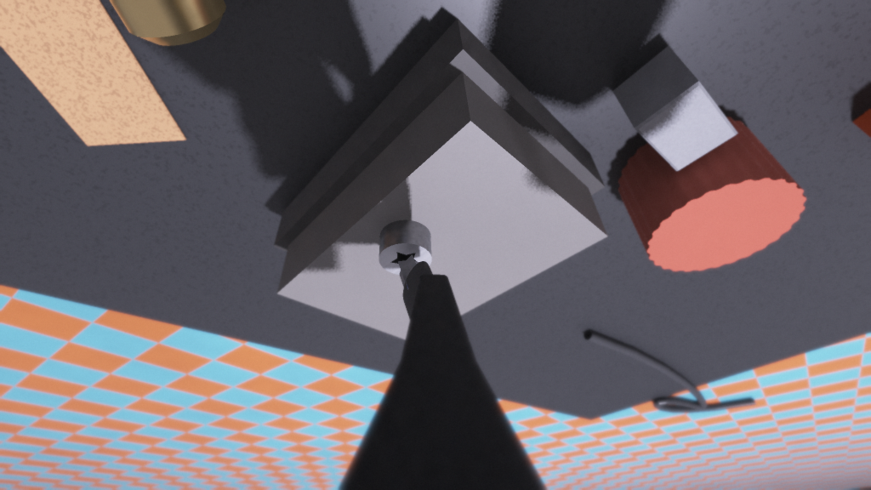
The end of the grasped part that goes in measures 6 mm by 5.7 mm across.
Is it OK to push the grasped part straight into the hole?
No. Swing the grasped part's back end 13.1° to the left and 16.3° further from the camera, pivoting on its tip. Twist it 24.4° clockwise, as seen from its back end. Move the grasped part 0.8 mm to the left and 1.1 mm further from the camera. Then slide it straight in.
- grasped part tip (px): (408, 265)
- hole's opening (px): (405, 260)
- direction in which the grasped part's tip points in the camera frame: [-0.28, -0.55, 0.78]
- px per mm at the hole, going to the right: 4.2
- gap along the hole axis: 2.4 mm
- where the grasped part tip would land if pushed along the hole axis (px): (408, 257)
